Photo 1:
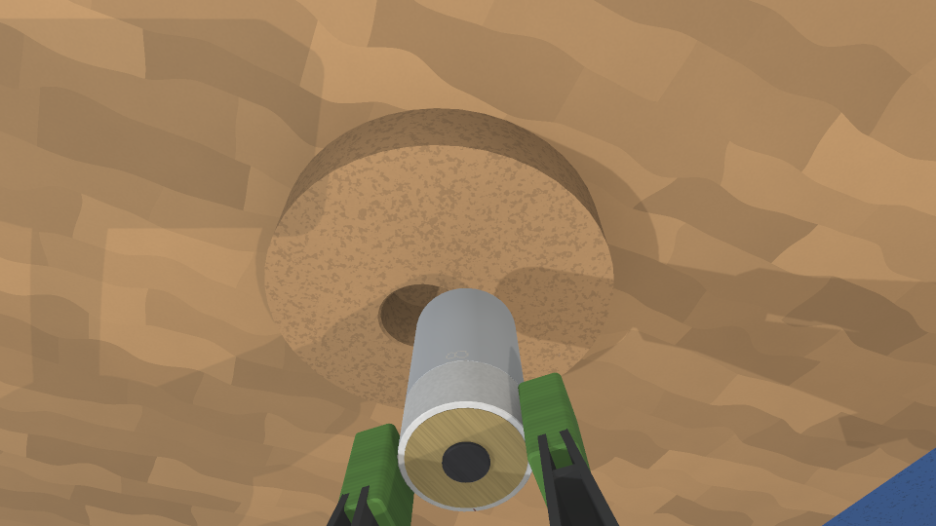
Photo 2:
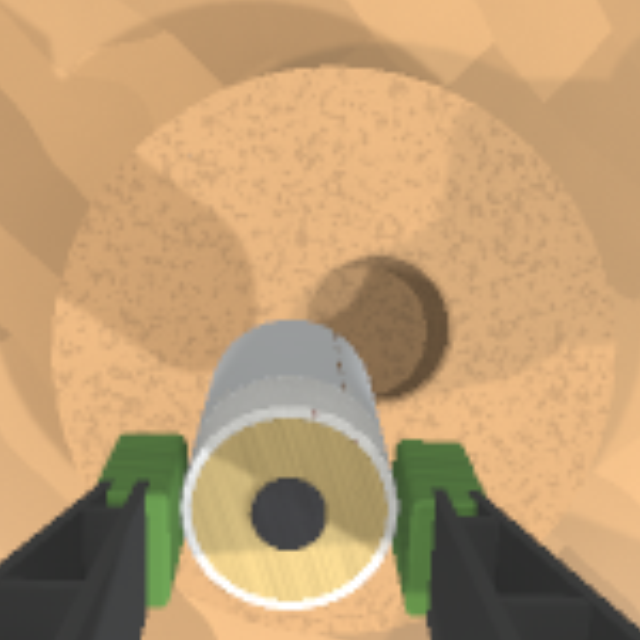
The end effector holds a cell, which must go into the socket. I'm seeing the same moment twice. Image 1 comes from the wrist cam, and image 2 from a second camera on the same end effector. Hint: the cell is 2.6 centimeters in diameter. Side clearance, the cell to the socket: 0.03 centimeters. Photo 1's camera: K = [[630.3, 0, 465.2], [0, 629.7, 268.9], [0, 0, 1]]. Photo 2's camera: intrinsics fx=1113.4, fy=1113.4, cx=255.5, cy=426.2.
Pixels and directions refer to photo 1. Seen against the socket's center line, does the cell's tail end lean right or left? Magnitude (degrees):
1 degree left
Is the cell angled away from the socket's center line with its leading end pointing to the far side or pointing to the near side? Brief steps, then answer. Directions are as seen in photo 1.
If it were straight, the cell would be seen about 44° from end-on
It's seen about 29° from end-on
Its tail end leans 44 - 29 = 15° to the near side, so its leading end points to the far side
So: Far side
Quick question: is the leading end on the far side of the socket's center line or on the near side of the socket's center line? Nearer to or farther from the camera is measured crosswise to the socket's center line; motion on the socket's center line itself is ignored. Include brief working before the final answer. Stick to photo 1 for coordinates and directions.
Leading end at (466, 332), socket at (423, 319)
Gap along the axis ≈ 24.9 mm
Pushed straight in, it lands at (465, 273)
Its miss has a component of 46.8 px to the near side
Scale that way ≈ 2.52 px/mm
Offset = 46.8 / 2.52 = 18.6 mm
So: Near side
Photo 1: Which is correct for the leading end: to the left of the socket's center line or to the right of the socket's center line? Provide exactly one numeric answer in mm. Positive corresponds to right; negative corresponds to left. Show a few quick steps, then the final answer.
Leading end at (466, 332), socket at (423, 319)
Gap along the axis ≈ 24.9 mm
Pushed straight in, it lands at (465, 273)
Its miss has a component of 40.3 px right
Scale that way ≈ 3.32 px/mm
Offset = 40.3 / 3.32 = 12.1 mm
So: 12.1
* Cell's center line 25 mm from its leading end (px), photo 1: (466, 386)
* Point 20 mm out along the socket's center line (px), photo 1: (420, 366)
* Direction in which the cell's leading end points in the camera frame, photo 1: [0.00, -0.39, 0.92]
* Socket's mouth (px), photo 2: (378, 327)
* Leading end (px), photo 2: (290, 397)
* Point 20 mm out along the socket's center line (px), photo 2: (398, 323)
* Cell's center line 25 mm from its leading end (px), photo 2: (289, 446)
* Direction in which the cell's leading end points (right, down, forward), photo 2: [0.03, -0.30, 0.95]
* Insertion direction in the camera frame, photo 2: [-0.06, -0.05, 1.00]
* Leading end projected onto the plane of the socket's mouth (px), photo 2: (278, 394)
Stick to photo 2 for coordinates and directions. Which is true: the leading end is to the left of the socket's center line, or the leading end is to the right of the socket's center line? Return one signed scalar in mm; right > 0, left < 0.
-18.5
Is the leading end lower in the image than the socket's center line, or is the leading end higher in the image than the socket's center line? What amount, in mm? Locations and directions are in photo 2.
12.3 mm lower
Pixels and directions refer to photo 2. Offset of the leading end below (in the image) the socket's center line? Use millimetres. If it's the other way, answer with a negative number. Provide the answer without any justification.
12.3
